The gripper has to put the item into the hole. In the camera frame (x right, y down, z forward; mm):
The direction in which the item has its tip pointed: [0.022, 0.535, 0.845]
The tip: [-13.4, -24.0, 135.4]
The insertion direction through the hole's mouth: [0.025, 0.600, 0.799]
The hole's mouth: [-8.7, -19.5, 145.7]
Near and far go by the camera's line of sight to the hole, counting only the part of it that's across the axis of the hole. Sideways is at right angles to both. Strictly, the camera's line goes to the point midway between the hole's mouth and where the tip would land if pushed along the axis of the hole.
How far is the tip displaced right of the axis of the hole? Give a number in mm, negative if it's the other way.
-5
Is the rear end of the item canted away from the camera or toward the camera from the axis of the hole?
Toward
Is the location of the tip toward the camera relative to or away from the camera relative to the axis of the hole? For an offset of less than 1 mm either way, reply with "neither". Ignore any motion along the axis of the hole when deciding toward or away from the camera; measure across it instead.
Toward
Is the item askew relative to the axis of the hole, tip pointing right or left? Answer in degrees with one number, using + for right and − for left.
0
